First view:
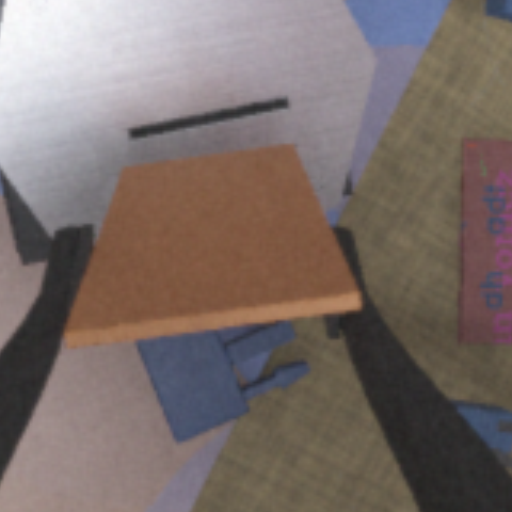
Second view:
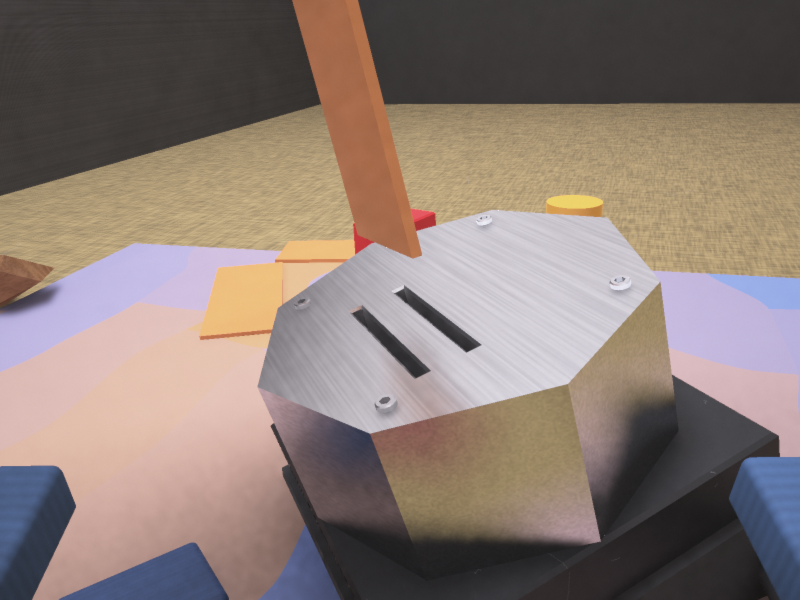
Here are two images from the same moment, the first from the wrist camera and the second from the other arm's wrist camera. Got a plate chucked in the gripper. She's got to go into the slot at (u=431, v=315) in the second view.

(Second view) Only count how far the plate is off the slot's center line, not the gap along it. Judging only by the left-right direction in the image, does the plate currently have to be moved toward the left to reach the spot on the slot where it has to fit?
No
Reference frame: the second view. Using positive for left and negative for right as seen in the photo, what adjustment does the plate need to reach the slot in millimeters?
-4.8 mm
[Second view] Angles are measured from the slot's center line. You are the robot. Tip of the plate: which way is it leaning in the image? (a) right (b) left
b
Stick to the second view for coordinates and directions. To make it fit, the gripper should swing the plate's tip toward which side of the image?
Right
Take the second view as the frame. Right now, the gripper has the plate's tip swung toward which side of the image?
Left
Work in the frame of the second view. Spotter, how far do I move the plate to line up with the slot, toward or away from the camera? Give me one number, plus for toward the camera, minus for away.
+2.7 mm
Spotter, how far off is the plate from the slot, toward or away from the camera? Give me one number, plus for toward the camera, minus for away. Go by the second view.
-2.7 mm
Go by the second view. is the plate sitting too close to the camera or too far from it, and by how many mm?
too far from the camera, 2.7 mm
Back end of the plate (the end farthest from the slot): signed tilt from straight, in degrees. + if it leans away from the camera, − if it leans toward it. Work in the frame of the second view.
9.8°
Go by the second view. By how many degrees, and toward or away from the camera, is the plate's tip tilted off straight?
9.8 degrees, toward the camera.
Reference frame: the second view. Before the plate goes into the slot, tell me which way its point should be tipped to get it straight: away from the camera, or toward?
Away
